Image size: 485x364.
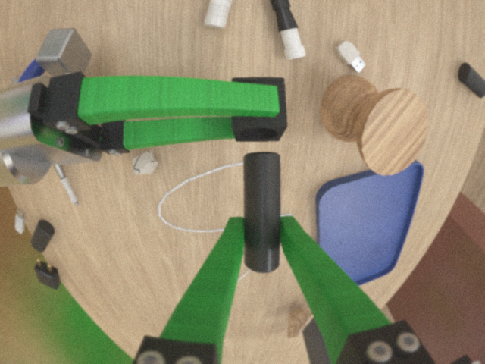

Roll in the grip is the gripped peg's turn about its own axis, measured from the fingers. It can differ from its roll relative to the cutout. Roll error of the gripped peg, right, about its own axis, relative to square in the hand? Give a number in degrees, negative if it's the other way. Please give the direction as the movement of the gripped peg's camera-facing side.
5
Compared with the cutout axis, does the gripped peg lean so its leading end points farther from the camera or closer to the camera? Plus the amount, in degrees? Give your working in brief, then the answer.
If it were straight, the gripped peg would be seen about 82° from end-on
It's seen about 84° from end-on
Its back end leans 84 - 82 = 2° farther from the camera, so its leading end points closer to the camera
Final answer: Closer, 2 degrees
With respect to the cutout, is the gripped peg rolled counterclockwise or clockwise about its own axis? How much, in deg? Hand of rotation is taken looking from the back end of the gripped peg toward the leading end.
Clockwise, 5 degrees
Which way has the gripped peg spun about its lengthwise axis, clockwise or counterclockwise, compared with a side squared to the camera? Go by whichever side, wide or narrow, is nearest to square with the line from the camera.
Clockwise
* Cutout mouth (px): (258, 135)
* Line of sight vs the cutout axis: 77 degrees
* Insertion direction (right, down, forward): [-0.01, -1.00, 0.03]
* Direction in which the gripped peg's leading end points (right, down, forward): [-0.01, -1.00, -0.01]
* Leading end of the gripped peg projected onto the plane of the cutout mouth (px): (261, 134)
